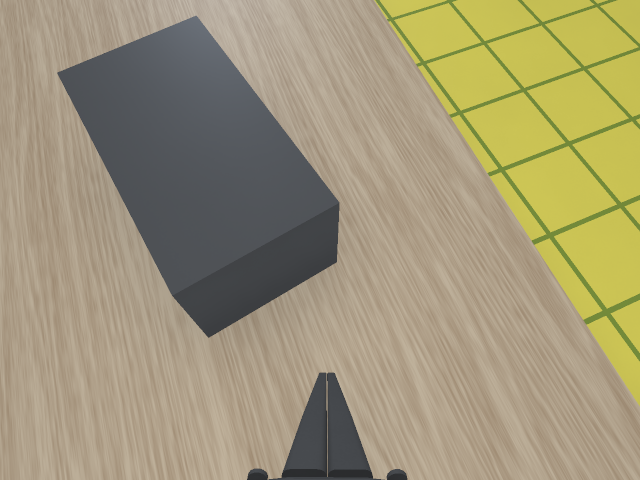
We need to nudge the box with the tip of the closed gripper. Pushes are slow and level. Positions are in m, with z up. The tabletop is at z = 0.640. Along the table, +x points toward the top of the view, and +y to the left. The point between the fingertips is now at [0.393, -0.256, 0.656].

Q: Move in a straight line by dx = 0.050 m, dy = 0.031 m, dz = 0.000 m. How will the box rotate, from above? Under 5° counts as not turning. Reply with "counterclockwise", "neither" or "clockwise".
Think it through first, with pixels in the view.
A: The push goes from [326, 378] to [252, 255].
In the view, it goes mostly up.
The center of mass is at [202, 171]. Projected to the push's height, it's at [207, 184].
The push's line passes through the center of mass.
Pushing up, through the center of mass, slides it with almost no turn.
Answer: neither

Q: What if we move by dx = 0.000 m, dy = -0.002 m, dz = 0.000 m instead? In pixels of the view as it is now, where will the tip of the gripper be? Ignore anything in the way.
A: [332, 378]

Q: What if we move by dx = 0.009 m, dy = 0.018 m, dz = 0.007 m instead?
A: [277, 350]

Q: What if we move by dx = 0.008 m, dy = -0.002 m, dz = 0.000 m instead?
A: [331, 356]

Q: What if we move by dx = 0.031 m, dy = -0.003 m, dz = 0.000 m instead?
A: [334, 296]
